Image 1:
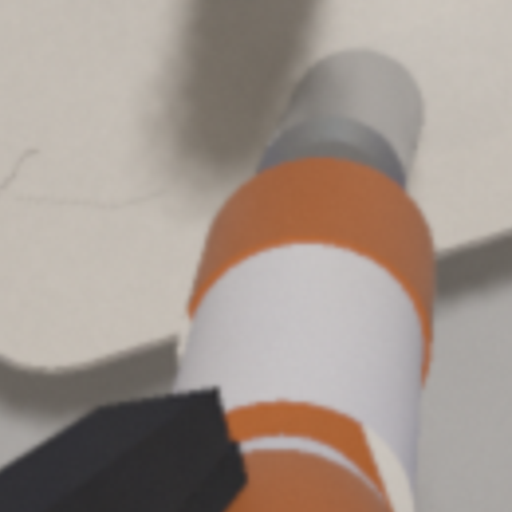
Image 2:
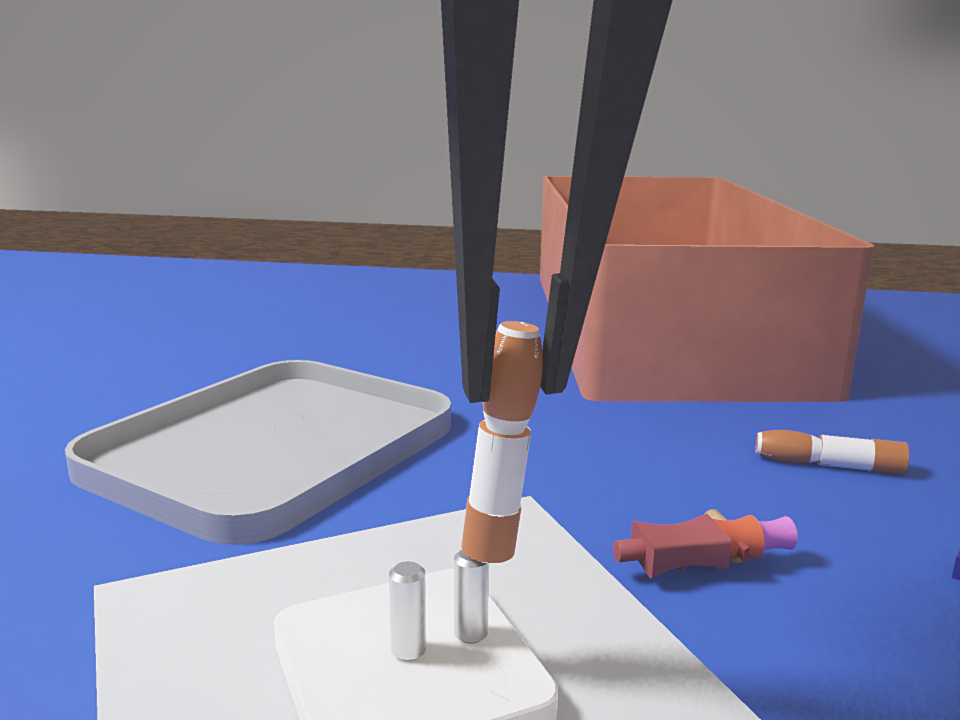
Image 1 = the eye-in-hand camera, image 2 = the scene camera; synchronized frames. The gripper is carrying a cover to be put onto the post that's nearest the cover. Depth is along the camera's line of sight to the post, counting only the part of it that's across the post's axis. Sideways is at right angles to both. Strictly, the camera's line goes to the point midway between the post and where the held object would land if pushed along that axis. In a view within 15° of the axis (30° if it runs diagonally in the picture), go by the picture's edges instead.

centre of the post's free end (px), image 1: [328, 192]
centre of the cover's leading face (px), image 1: [320, 261]
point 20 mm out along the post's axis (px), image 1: [295, 285]
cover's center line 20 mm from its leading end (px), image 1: [297, 407]
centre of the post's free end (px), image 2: [471, 553]
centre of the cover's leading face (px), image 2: [487, 549]
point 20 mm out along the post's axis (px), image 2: [472, 481]
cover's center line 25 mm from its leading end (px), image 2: [501, 457]
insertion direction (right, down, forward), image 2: [-0.01, 0.94, 0.33]
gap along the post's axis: 1.1 mm
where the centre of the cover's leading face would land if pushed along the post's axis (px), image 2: [487, 553]
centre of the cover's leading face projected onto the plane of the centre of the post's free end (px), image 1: [322, 256]

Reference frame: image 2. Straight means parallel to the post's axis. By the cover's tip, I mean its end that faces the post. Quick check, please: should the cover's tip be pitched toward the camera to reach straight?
No

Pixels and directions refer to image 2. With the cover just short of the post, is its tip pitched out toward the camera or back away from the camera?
Out toward the camera

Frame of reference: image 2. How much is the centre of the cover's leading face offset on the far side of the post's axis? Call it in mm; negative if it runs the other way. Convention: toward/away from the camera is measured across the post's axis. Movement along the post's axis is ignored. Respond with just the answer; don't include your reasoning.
+0.1

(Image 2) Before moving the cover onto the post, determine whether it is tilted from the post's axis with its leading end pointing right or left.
left

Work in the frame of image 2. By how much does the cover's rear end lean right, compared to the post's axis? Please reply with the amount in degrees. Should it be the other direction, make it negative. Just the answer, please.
+6

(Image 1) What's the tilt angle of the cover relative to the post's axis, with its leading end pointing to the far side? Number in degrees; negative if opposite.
-6
